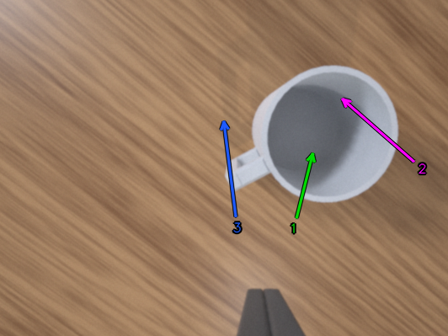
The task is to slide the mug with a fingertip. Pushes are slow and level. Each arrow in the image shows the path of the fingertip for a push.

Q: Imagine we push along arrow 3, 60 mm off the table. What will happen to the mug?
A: It slides, and turns clockwise by about 40° (seen from above).
